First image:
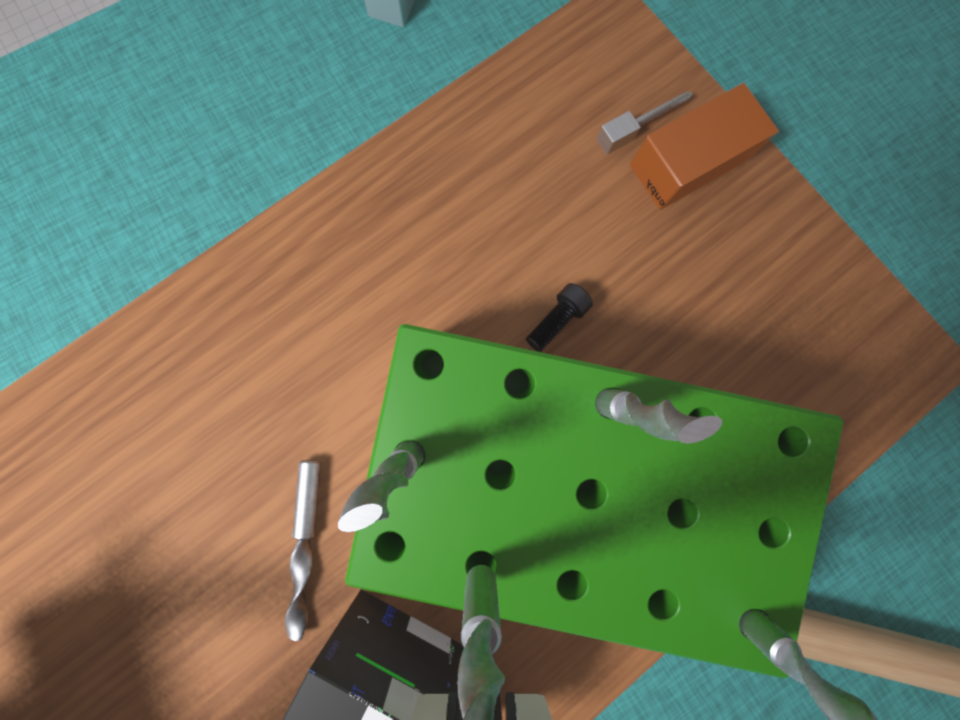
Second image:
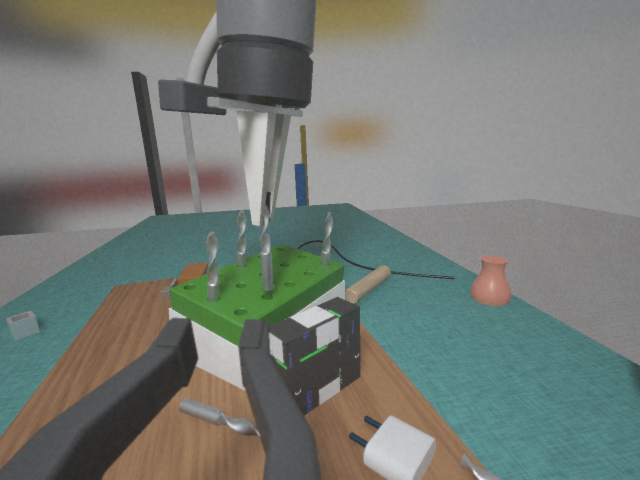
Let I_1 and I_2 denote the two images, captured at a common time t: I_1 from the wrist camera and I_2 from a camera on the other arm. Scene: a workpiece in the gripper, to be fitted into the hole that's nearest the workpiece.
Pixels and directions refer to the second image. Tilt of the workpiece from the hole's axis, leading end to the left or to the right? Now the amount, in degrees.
right, 5°
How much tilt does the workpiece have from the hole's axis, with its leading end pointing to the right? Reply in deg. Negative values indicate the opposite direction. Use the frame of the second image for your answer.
5
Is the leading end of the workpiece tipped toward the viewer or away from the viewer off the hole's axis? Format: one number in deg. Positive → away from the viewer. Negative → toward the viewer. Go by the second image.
-3
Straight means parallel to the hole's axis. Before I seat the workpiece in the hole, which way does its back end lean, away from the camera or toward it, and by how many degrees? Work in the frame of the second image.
Away from the camera, by 3 degrees.
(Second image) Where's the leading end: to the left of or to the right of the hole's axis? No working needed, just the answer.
right
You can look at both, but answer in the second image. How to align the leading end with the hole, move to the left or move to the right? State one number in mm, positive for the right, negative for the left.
-0.7
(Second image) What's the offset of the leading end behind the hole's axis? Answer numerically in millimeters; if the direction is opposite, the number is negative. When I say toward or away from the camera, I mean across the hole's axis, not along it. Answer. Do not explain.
-0.4
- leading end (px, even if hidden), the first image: (481, 579)
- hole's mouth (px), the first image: (481, 566)
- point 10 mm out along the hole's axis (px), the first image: (481, 579)
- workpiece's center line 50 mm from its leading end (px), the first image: (481, 664)
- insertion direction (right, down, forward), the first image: [0.00, 0.00, 1.00]
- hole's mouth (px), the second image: (267, 296)
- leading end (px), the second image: (268, 289)
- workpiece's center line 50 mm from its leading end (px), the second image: (264, 240)
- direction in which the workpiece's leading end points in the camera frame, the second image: [0.02, 0.95, 0.30]
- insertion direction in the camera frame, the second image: [-0.08, 0.94, 0.33]
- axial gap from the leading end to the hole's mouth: 8.1 mm
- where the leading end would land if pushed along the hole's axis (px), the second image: (268, 296)
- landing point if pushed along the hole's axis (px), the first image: (481, 568)
